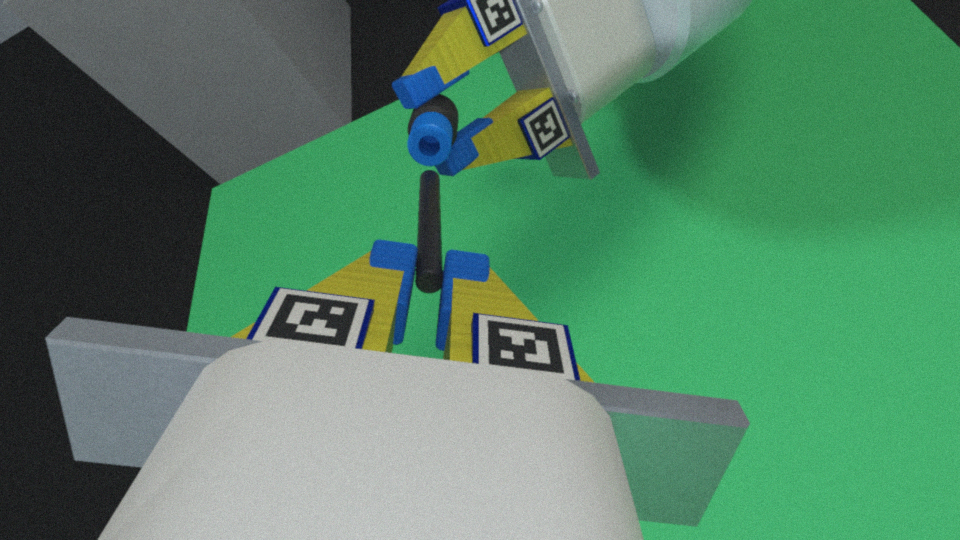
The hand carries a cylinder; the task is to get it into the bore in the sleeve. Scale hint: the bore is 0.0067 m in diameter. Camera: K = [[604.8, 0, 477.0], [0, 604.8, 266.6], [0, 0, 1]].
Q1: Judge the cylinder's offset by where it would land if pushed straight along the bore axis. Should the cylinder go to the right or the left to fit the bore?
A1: It should go to the left.
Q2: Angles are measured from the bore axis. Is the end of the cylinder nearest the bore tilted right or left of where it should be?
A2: left
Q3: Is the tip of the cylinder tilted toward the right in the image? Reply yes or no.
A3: no
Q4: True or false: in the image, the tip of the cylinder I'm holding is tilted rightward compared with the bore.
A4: False
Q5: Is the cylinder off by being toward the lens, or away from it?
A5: Away from the lens, 5.9 mm.
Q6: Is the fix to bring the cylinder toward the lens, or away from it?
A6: Toward the lens, 5.9 mm.
